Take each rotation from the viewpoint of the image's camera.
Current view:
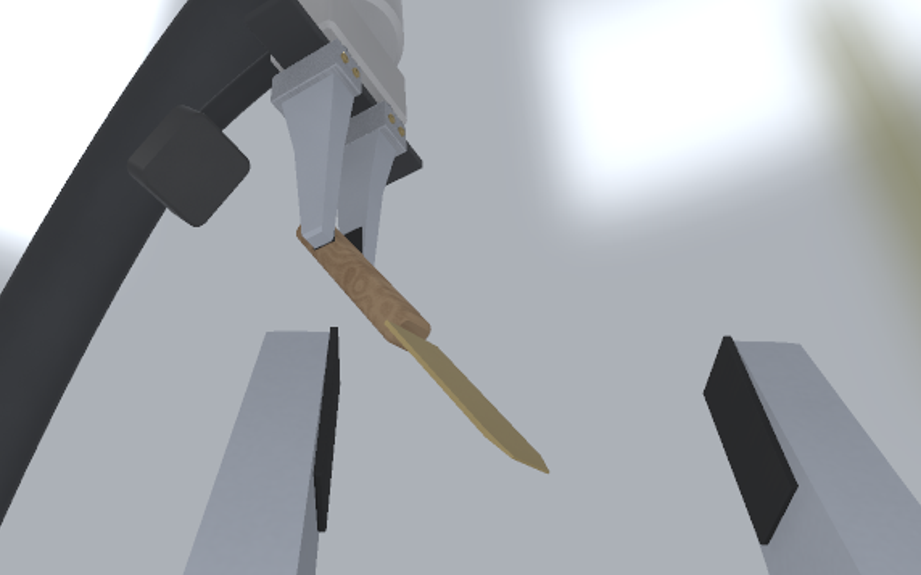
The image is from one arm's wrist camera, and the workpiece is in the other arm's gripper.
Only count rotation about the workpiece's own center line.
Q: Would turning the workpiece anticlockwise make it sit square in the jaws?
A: No
